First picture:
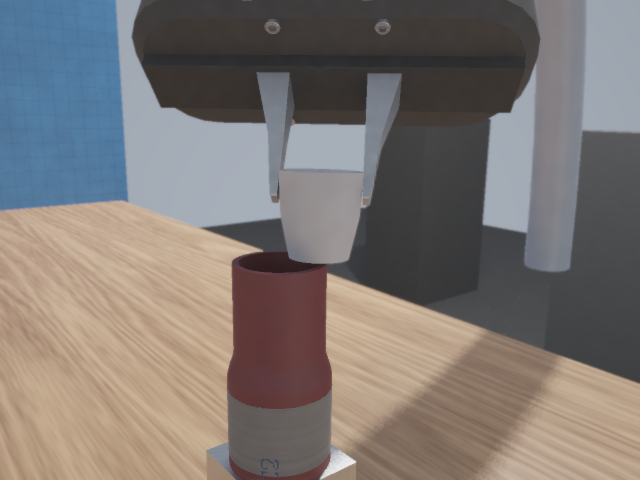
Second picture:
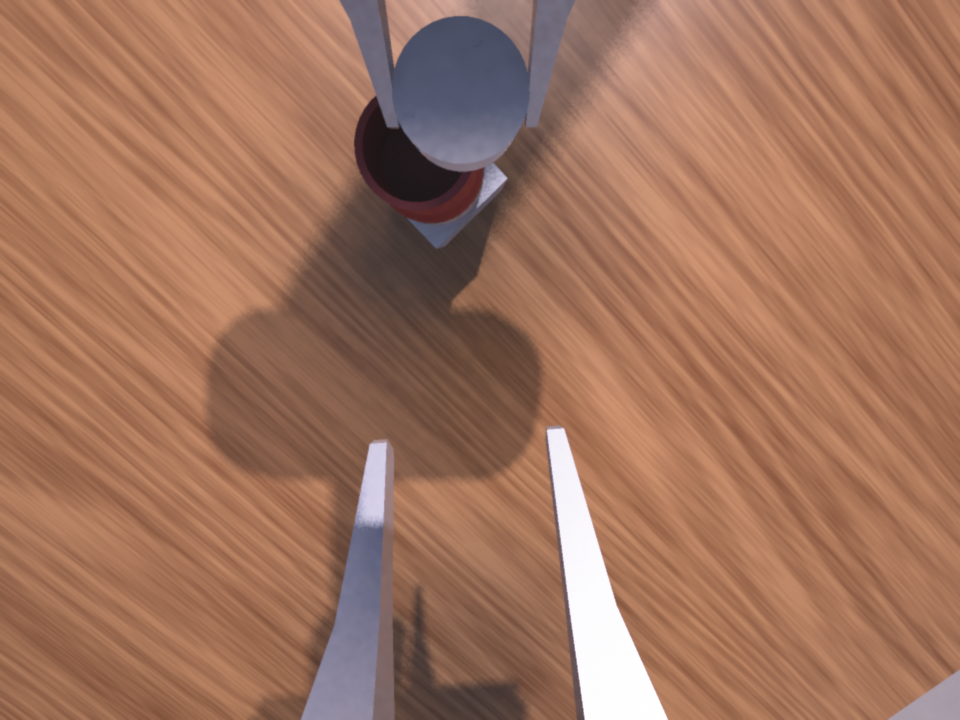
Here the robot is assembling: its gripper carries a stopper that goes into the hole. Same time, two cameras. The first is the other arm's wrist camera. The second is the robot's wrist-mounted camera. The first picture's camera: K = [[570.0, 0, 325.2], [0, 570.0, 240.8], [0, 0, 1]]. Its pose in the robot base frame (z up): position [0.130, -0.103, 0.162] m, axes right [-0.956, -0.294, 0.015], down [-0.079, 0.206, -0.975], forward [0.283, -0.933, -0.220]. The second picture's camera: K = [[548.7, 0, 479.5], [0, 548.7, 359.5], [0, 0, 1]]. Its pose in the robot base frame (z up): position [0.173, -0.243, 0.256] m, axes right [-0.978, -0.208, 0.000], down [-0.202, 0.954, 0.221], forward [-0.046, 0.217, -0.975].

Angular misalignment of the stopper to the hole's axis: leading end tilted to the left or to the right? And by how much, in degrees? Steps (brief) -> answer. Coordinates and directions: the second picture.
Leading end at (463, 126)
20 mm back along its center line: (461, 101)
If it were straight, that would be at (460, 107)
The difference has a component of 1.1 px to the right
At about 5.03 px/mm, that's 1.1 / 5.03 = 0.2 mm
Its rear end leans asin(0.2 / 20) = 1° that way, so its leading end points to the left
Answer: Left, 1 degree

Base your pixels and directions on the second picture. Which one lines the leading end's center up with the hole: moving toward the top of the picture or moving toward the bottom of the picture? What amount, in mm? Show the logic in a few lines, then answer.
Leading end at (463, 126), hole at (415, 147)
Gap along the axis ≈ 0.6 mm
Pushed straight in, it lands at (463, 127)
Its miss has a component of 20.1 px toward the top of the picture
Scale that way ≈ 4.5 px/mm
Offset = 20.1 / 4.5 = 4.5 mm
Answer: Down, 4.5 mm

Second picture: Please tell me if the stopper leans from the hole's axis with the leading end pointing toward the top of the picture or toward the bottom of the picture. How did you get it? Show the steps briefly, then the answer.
Leading end at (463, 126)
20 mm back along its center line: (461, 101)
If it were straight, that would be at (460, 107)
The difference has a component of 5.6 px toward the top of the picture
At about 5.42 px/mm, that's 5.6 / 5.42 = 1.0 mm
Its rear end leans asin(1.0 / 20) = 3° that way, so its leading end points toward the bottom of the picture
Answer: Down
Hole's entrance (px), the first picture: (279, 261)
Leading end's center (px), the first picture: (318, 257)
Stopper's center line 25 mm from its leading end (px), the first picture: (321, 176)
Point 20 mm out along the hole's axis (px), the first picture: (279, 196)
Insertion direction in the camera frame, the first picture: [-0.02, 0.98, 0.22]
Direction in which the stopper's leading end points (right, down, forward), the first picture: [-0.03, 0.98, 0.17]
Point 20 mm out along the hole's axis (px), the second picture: (403, 132)
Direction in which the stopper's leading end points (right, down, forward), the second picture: [-0.01, -0.17, 0.99]
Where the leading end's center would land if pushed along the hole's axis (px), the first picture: (318, 259)

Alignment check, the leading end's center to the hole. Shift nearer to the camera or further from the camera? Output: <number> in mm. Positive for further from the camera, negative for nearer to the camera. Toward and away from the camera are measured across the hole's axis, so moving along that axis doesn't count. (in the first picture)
-2.9

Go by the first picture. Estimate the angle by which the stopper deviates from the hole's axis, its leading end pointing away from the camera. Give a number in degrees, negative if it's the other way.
-3

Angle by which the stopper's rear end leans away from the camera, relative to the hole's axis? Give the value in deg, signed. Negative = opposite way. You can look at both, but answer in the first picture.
3
